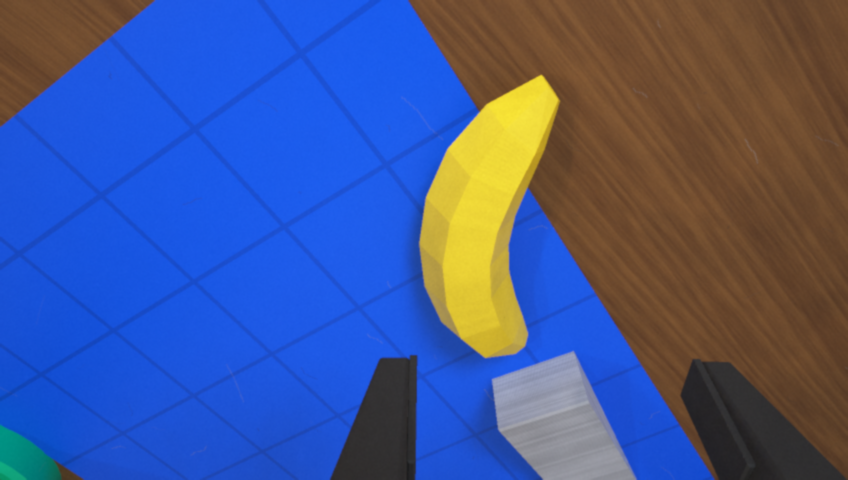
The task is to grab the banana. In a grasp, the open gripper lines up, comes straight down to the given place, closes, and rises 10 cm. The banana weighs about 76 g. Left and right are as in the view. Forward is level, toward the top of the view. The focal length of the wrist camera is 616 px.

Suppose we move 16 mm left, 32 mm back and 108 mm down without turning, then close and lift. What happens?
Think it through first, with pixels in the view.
Open fingertips: (380, 238) and (534, 240)
Their height above the table: 6 mm
Way in: clear.
The fingers overlap it by 24 mm from their tips.
Width at the pads: 35 mm
Once gripped, the pads press on it head-on.
Weight: about 76 g
Center of mass: (480, 243), 6 mm horizontally from the middle of where it's gripped
The pads can hold that.
Answer: It's held firmly, and lifts cleanly.

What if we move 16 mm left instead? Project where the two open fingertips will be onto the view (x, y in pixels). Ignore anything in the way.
(349, 372) and (618, 376)

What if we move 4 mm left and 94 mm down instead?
(407, 184) and (581, 187)

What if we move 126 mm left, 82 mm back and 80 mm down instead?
(117, 374) and (269, 376)

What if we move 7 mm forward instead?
(416, 350) and (693, 354)

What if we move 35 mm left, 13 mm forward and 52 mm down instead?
(297, 211) and (512, 214)

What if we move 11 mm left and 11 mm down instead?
(373, 340) and (625, 343)
